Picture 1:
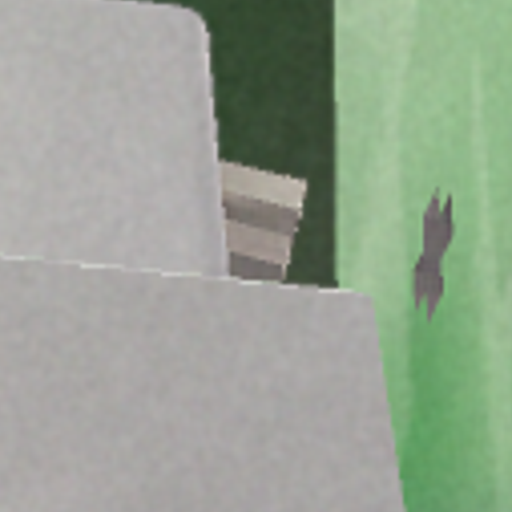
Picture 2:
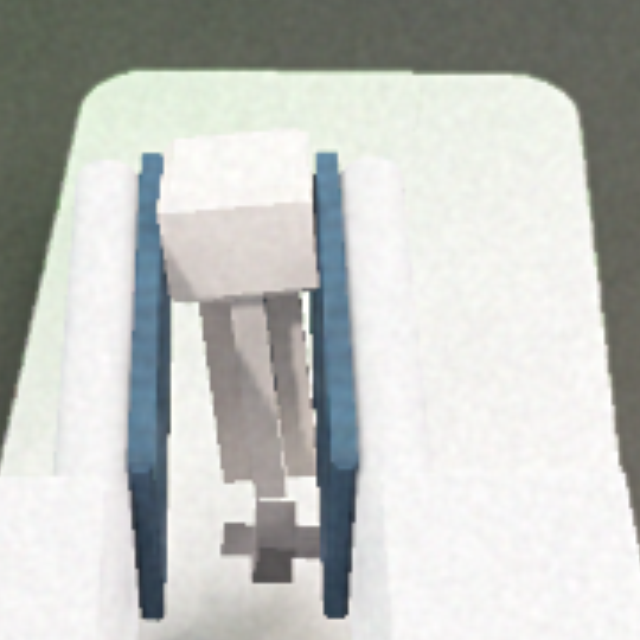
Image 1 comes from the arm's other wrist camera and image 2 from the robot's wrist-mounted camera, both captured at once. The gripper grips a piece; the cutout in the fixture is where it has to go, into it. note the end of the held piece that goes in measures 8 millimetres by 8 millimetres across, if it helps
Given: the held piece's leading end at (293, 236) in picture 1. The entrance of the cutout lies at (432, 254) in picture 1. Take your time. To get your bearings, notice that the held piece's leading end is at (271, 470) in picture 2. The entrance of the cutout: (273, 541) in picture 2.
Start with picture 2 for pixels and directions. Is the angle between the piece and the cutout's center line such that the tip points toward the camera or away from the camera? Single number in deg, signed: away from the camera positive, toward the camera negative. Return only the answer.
-12
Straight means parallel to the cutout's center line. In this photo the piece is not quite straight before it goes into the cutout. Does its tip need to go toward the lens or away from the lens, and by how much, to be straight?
Away from the lens, 12°
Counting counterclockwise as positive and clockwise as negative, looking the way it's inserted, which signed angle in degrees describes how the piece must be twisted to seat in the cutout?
-4°
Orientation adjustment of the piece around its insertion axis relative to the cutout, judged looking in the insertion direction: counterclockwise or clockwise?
clockwise
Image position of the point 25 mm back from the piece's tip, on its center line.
(238, 206)
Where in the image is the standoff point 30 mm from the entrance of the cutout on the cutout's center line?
(264, 288)
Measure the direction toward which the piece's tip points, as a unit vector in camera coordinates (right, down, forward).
[0.10, 0.86, 0.50]
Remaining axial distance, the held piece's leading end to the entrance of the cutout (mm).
10 mm
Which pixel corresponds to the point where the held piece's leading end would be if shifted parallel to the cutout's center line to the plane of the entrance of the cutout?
(273, 543)
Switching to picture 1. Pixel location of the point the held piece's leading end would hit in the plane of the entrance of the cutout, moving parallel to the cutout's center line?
(432, 257)
